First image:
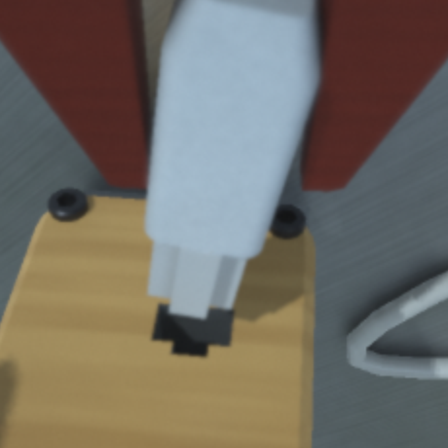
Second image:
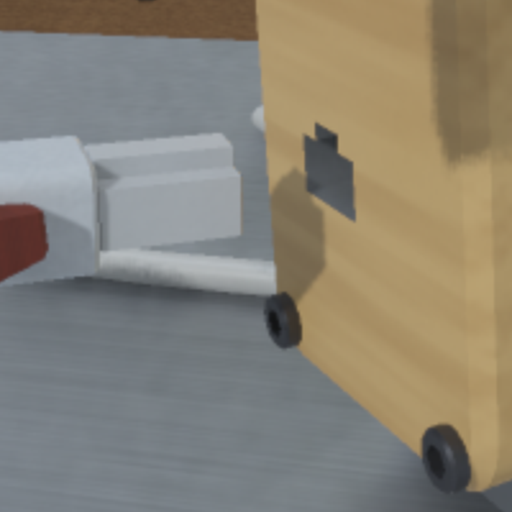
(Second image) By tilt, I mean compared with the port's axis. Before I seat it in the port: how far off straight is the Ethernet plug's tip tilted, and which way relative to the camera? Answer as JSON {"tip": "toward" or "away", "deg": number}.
{"tip": "toward", "deg": 7}

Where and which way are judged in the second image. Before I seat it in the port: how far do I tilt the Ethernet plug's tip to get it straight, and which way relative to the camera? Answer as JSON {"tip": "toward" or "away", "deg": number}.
{"tip": "away", "deg": 7}

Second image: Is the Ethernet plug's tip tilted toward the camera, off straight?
Yes.

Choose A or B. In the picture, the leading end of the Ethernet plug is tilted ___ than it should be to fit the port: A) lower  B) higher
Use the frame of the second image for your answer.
A

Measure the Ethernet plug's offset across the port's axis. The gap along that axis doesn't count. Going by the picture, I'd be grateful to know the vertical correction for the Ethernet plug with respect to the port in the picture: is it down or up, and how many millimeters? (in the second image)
Down, 1.3 mm

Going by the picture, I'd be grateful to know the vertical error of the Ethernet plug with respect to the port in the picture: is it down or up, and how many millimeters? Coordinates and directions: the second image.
Up, 1.3 mm

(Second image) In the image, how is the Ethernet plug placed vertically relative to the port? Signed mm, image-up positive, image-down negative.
+1.3 mm
